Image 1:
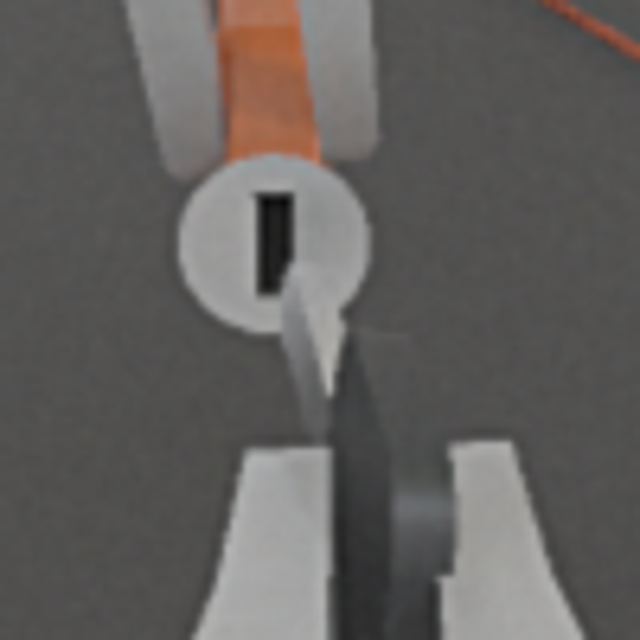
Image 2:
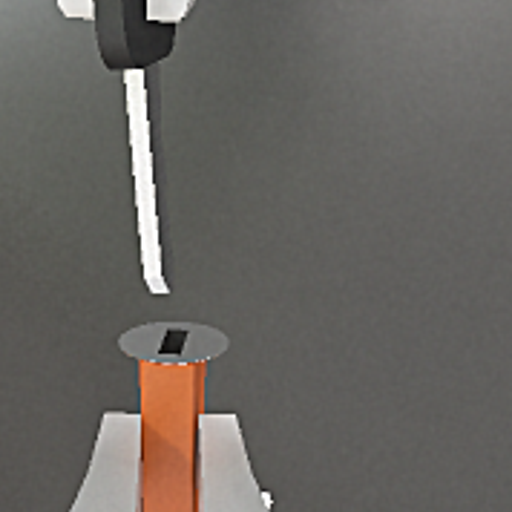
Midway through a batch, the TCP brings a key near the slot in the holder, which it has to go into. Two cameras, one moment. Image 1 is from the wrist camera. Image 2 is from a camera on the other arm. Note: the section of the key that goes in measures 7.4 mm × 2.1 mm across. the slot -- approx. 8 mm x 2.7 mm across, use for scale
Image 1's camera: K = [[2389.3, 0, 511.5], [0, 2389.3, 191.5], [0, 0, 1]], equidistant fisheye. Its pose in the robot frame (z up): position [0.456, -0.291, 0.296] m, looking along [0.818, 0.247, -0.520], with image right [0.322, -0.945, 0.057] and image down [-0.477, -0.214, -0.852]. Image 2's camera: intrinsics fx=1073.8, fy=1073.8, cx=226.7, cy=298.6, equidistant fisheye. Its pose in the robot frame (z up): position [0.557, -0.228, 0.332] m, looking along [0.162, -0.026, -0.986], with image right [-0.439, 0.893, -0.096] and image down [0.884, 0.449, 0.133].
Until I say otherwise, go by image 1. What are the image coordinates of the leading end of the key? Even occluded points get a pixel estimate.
(297, 298)
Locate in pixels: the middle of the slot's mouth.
(274, 245)
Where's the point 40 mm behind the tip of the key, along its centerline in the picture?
(379, 586)
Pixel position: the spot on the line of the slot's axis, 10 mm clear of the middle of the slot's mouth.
(274, 298)
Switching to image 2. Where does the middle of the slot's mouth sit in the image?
(173, 341)
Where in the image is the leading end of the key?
(163, 291)
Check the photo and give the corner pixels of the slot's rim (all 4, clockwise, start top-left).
(167, 329), (189, 330), (180, 355), (157, 353)
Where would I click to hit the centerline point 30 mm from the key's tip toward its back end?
(140, 42)
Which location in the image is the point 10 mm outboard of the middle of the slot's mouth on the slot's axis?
(174, 263)
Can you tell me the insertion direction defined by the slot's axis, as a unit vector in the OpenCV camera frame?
[-0.02, 0.94, 0.34]
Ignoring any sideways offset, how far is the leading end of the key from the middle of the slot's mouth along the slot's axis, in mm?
6 mm
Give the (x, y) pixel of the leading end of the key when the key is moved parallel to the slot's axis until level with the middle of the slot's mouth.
(163, 336)
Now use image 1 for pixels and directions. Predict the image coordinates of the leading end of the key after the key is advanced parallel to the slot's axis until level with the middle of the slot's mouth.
(296, 267)
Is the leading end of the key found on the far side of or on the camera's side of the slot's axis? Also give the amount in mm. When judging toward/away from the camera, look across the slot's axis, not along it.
far side, 2 mm
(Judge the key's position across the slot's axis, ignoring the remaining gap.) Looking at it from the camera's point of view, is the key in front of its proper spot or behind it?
behind
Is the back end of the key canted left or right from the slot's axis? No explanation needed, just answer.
right
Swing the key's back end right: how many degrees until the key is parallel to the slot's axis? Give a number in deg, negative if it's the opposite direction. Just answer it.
-5.4
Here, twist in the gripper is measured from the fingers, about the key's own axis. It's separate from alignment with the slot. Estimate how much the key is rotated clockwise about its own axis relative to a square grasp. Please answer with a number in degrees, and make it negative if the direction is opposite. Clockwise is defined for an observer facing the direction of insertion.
+7.7
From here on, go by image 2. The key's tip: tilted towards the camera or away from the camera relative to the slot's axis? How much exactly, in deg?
towards, 1.3°
